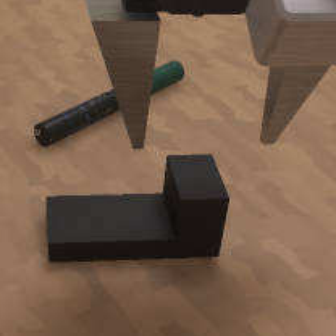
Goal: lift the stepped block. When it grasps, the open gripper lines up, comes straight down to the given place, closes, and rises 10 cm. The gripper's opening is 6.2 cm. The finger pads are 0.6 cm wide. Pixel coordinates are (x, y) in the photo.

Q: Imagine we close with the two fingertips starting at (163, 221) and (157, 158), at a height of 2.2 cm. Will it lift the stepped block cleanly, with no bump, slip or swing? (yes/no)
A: no
